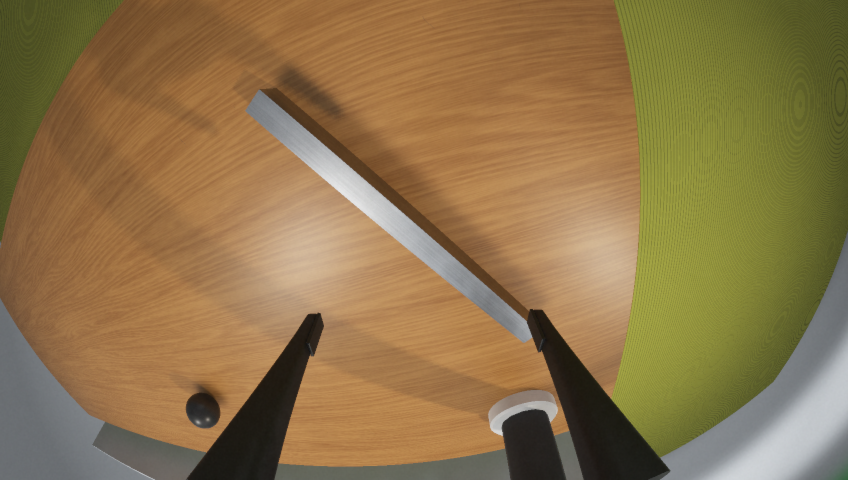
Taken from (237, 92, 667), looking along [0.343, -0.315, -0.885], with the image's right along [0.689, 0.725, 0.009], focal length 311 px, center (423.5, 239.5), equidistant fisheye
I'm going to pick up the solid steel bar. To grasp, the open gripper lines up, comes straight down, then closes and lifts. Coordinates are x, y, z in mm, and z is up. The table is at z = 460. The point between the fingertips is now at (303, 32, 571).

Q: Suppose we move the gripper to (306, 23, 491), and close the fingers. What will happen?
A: The fingers miss it, and close on air.
